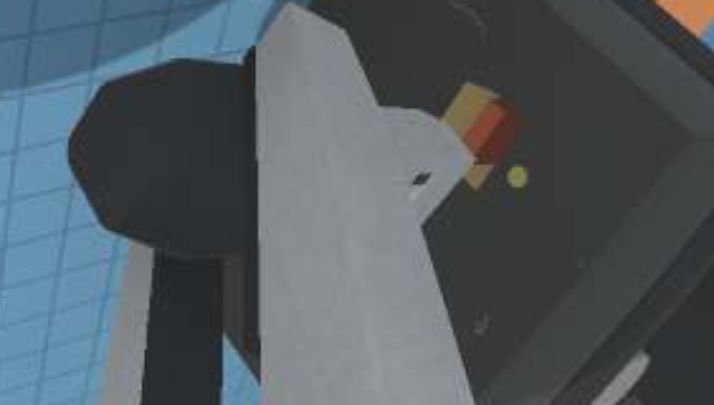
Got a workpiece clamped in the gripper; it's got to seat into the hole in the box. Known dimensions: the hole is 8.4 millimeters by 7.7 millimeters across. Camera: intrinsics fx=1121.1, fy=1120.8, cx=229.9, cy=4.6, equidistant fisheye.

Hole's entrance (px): (474, 131)
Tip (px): (425, 162)
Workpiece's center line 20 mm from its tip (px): (260, 160)
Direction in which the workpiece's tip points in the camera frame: [0.73, 0.11, 0.68]
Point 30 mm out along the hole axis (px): (251, 119)
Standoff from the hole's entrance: 12 mm
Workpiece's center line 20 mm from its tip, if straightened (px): (260, 160)
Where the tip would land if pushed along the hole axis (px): (501, 162)

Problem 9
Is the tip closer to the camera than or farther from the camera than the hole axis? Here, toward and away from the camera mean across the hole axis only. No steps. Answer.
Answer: Closer

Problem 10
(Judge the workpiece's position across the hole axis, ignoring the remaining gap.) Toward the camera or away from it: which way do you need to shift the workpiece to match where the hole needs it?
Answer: Away

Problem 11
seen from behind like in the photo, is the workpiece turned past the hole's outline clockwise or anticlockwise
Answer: clockwise

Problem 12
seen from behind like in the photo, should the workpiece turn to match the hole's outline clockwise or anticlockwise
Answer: anticlockwise

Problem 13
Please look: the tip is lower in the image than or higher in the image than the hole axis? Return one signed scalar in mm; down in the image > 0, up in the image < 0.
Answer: 3

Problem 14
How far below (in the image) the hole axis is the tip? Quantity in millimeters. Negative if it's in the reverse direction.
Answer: 3
